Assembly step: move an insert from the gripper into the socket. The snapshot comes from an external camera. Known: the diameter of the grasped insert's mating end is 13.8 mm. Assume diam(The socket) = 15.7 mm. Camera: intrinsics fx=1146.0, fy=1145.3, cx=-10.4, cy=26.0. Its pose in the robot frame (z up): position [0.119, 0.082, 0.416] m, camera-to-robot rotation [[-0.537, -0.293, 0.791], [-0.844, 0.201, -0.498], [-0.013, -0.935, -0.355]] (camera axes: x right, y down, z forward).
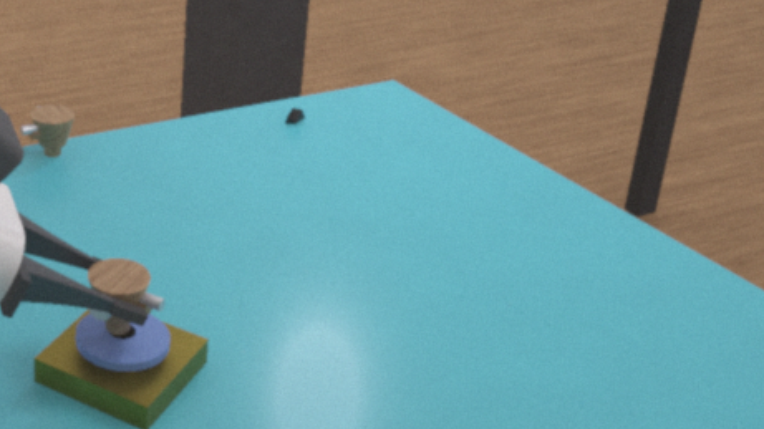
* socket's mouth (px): [122, 330]
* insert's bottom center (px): [117, 327]
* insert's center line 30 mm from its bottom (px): [118, 282]
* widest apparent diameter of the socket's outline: 28 px
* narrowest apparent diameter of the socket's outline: 17 px
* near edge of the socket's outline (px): [121, 339]
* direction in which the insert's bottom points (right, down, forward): [0.02, 0.93, 0.37]
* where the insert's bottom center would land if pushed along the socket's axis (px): [117, 331]
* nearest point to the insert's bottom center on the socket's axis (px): [122, 327]
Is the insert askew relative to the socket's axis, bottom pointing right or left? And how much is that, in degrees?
0°
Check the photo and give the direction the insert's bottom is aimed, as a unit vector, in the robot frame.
[0.01, -0.02, -1.00]
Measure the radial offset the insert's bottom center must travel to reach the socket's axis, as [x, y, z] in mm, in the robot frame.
[-1.1, -2.4, 0.0]
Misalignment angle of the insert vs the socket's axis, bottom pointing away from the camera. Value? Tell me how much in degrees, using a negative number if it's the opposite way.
1
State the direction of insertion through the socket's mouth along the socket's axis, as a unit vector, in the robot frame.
[0.00, 0.00, -1.00]
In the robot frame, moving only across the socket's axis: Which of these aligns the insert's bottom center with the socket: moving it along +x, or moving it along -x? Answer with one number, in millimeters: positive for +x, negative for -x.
-1
